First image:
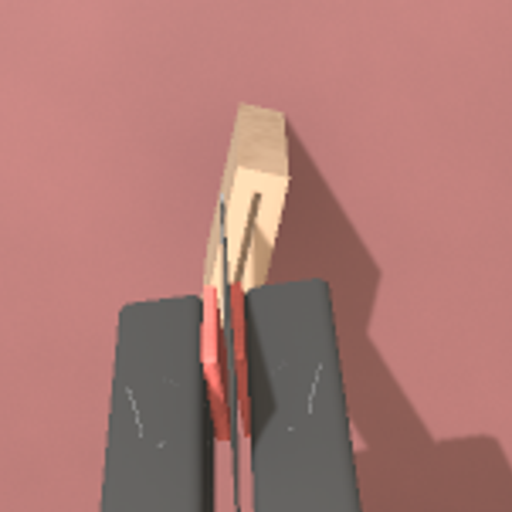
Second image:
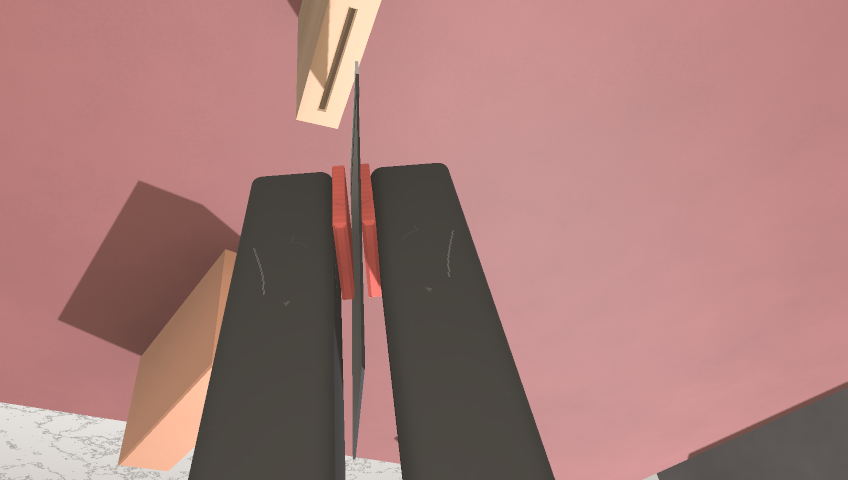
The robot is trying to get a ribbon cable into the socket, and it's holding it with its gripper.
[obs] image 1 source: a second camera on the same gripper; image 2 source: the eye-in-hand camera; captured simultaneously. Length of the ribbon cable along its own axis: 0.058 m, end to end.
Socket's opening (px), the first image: (243, 258)
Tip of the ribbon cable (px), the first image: (223, 259)
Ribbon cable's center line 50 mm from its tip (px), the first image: (234, 430)
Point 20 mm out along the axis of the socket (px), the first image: (242, 308)
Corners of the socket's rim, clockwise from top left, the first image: (254, 193), (262, 194), (232, 323), (225, 321)
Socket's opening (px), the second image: (336, 62)
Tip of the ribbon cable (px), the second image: (354, 115)
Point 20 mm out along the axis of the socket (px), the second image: (340, 130)
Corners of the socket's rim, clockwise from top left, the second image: (349, 7), (356, 10), (324, 110), (318, 109)
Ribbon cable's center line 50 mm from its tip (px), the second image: (357, 352)
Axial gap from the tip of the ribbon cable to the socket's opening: 10.5 mm
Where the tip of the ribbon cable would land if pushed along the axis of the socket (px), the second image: (351, 81)
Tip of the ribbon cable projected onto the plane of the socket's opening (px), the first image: (224, 235)

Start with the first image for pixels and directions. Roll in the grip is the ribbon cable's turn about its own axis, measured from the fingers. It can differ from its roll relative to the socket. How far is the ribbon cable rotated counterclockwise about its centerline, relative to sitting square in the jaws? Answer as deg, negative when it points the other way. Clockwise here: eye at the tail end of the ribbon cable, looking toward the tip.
-7.0

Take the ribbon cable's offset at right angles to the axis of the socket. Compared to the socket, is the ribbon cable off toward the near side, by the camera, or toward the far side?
Toward the near side, 3.7 mm.

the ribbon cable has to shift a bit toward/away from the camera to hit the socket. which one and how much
away, 3.7 mm

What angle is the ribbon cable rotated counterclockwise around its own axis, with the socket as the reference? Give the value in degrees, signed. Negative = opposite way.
13.8

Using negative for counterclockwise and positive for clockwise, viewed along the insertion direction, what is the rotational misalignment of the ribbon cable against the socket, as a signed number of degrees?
-13.8°

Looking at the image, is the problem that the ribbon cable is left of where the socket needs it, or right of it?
It's left of it.

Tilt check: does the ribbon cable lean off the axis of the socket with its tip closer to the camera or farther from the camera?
Closer

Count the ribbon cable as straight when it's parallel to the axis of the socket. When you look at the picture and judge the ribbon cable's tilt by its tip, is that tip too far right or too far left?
The tip is too far left.

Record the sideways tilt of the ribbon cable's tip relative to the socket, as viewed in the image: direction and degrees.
Left, 2.8°

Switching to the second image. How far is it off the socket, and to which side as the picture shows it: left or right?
2.6 mm to the right

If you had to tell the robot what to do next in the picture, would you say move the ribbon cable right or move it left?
I'd say move it left.
